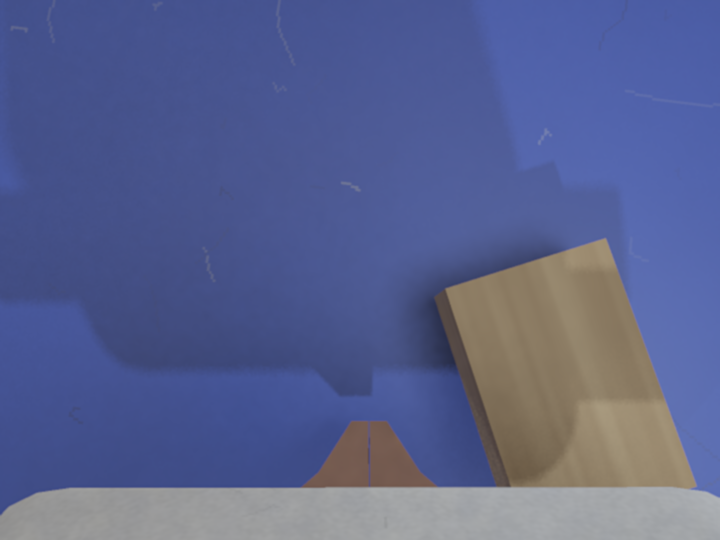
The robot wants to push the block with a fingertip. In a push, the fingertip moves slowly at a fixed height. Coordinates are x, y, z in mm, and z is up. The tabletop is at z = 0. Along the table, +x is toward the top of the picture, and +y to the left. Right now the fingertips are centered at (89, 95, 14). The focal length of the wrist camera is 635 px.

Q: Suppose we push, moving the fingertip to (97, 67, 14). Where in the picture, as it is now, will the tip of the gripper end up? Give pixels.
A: (513, 401)

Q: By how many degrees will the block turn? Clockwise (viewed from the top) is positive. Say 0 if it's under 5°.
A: 0
